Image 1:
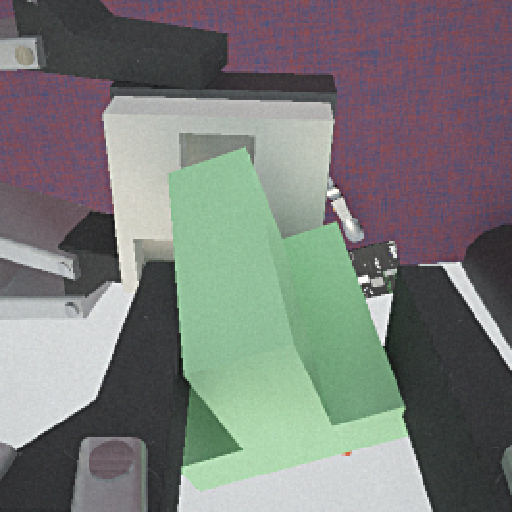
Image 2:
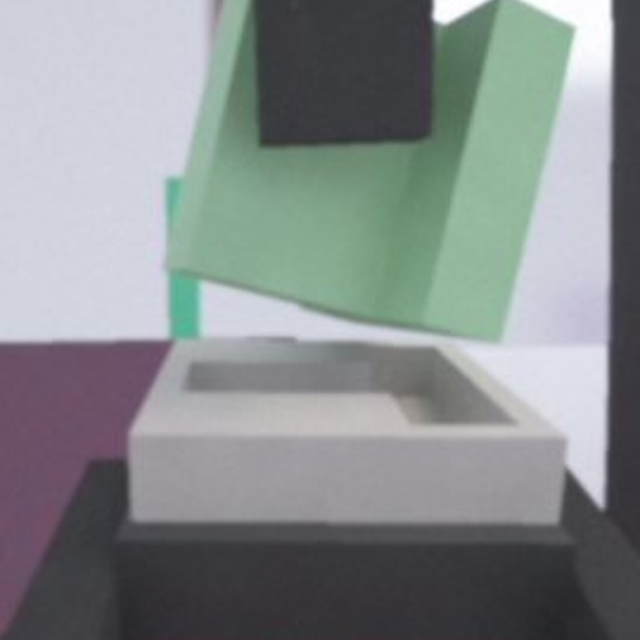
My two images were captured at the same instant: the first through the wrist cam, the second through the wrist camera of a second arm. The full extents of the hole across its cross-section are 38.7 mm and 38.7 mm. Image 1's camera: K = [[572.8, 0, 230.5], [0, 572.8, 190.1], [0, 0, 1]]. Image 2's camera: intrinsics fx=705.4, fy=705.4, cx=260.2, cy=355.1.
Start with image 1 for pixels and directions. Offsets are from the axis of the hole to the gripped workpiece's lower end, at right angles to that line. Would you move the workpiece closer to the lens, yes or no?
No
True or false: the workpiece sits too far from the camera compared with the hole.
False
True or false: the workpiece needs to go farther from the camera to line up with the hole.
True
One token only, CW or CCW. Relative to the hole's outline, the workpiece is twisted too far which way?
CCW
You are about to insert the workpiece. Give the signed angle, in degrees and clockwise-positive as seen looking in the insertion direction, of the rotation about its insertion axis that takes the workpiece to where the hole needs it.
+18°
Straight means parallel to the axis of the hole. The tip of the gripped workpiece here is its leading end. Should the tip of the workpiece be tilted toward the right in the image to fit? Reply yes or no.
yes
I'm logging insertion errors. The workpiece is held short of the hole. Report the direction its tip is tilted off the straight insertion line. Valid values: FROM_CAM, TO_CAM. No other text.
TO_CAM
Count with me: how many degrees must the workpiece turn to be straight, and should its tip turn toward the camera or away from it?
11 degrees, away from the camera.
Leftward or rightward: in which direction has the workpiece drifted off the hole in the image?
Rightward
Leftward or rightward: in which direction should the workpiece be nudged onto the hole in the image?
Leftward
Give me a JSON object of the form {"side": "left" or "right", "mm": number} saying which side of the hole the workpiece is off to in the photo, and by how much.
{"side": "right", "mm": 4.6}
